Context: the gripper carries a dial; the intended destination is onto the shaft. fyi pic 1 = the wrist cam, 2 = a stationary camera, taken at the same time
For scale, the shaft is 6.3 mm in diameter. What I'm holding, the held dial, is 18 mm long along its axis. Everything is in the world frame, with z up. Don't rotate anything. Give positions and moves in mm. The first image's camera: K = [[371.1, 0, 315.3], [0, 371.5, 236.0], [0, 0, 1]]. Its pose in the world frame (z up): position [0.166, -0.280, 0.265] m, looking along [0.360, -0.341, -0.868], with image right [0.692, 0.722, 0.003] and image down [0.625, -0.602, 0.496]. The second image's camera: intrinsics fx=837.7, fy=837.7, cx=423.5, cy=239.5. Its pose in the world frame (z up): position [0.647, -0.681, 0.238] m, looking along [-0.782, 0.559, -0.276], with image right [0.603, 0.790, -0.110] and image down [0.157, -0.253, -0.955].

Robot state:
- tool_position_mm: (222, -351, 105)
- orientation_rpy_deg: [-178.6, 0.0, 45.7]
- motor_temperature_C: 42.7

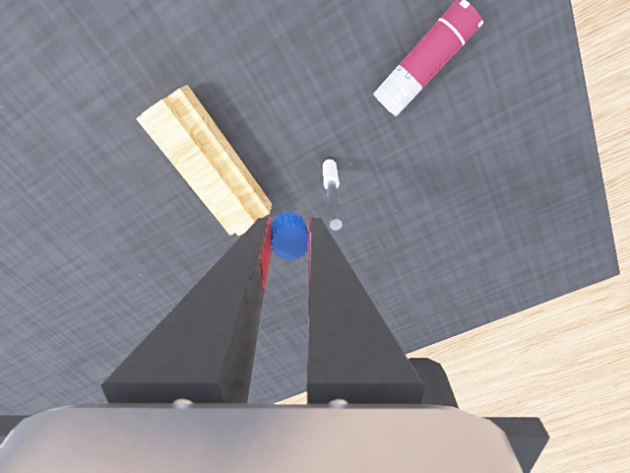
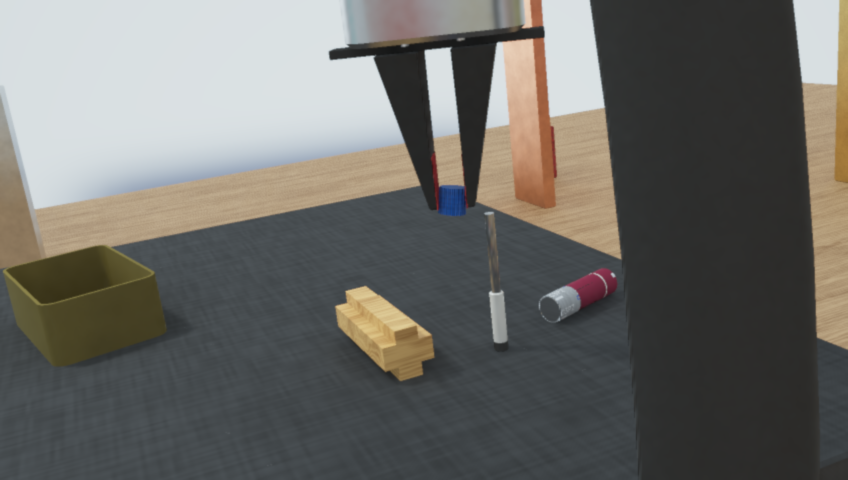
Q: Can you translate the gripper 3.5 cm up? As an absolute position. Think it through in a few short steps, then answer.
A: Now at (222, -351, 105)
Move by (0, 0, 35)
x: 222 + 0 = 222
y: -351 + 0 = -351
z: 105 + 35 = 140
=> (222, -351, 140)
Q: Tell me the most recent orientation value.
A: [-178.6, 0.0, 45.7]
